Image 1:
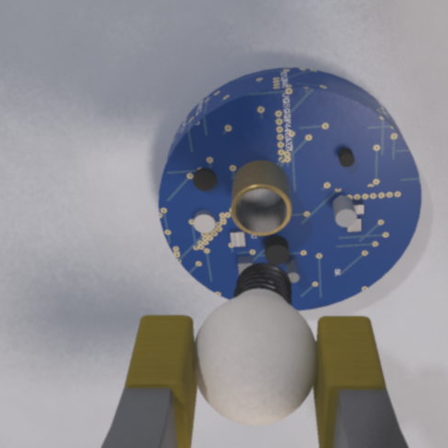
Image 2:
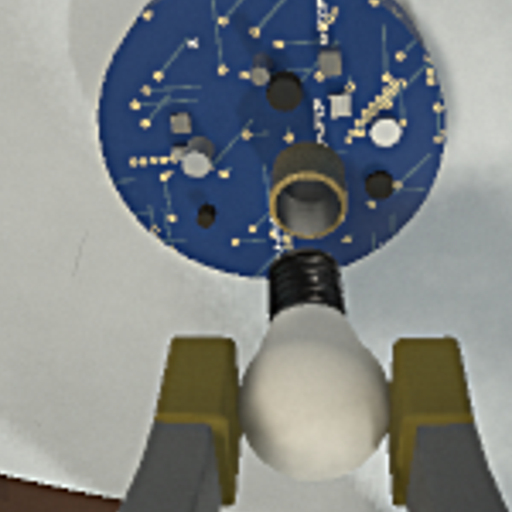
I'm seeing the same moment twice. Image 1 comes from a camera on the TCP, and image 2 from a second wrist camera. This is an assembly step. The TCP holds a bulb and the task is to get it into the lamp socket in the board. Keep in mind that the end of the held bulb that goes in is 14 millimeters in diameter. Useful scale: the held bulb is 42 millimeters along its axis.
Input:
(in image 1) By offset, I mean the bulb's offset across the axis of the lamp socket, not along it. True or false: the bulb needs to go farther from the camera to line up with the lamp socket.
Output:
False
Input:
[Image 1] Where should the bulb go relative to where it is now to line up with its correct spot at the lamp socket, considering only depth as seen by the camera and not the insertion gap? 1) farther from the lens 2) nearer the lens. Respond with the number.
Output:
2
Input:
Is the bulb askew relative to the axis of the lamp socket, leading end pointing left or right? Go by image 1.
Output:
right
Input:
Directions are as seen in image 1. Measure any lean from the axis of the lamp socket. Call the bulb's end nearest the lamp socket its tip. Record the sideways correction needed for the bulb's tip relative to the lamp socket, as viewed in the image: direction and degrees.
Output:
Left, 3.8°
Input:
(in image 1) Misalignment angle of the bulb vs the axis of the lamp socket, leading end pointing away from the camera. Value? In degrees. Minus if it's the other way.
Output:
+10.7
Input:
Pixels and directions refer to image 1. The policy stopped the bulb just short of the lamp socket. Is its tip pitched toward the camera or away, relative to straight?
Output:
Its tip is pitched away from the camera.
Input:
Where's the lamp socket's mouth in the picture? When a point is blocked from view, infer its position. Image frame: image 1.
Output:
[261, 211]
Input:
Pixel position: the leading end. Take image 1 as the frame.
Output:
[263, 286]
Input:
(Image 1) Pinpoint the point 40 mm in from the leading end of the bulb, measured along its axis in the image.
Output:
[251, 391]
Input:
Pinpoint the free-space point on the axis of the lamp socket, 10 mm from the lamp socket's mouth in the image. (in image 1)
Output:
[261, 231]
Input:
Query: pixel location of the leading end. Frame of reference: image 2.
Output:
[303, 271]
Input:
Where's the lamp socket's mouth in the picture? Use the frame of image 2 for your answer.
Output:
[307, 207]
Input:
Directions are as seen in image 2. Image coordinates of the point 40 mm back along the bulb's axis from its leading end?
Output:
[318, 459]
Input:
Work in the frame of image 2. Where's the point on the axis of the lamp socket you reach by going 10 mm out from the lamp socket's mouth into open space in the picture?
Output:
[307, 232]
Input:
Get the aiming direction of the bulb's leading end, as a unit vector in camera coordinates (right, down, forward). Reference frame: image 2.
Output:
[-0.06, -0.64, 0.76]
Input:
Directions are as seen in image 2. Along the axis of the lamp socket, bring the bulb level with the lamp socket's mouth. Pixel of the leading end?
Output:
[305, 192]
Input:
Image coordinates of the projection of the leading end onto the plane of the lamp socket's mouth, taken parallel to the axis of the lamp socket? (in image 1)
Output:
[262, 222]
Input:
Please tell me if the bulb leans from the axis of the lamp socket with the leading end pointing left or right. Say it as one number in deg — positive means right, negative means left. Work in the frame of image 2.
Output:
-4.2
